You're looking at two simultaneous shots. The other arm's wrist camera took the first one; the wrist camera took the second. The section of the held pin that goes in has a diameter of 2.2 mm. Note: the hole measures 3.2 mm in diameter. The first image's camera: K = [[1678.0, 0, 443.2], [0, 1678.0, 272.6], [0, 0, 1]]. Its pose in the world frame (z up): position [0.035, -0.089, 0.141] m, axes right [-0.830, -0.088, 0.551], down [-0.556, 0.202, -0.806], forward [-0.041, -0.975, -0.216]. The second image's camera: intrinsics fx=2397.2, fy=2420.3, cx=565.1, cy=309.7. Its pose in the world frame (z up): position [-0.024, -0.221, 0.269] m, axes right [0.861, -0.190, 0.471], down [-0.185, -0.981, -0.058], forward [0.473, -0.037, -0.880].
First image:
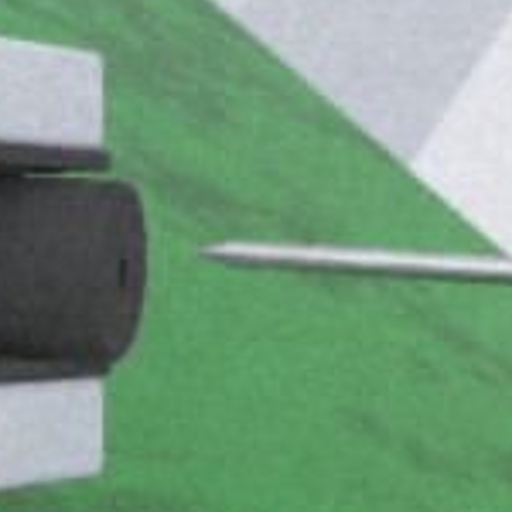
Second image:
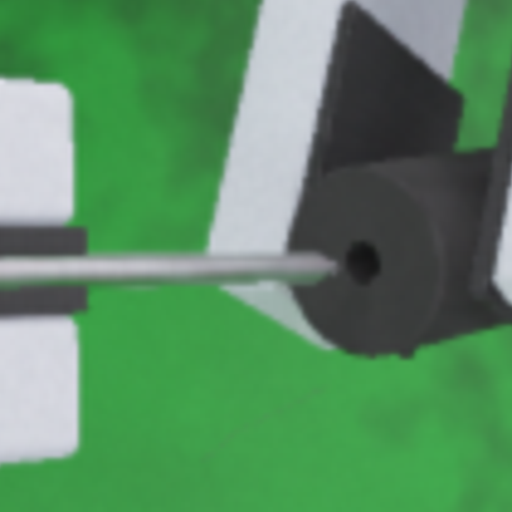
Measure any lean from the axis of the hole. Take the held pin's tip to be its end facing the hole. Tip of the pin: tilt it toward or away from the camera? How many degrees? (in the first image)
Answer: Toward, 6°

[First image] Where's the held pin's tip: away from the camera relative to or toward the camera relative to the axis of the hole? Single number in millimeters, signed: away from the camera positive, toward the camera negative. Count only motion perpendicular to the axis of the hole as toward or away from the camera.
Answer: -0.4
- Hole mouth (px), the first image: (124, 272)
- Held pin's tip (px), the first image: (195, 252)
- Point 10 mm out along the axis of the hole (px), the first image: (243, 279)
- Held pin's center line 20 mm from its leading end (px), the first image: (433, 267)
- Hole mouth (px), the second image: (361, 262)
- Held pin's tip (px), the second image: (338, 267)
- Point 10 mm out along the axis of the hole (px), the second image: (286, 277)
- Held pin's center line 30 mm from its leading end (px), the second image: (72, 271)
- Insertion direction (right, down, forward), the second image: [0.49, -0.13, 0.86]
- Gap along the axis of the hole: 5.9 mm
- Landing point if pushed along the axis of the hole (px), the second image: (382, 258)
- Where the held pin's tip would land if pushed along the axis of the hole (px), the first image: (124, 248)

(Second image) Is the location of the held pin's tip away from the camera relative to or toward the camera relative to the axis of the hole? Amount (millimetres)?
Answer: Toward, 2.0 mm

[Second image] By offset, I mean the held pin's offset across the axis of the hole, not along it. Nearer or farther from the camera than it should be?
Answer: nearer
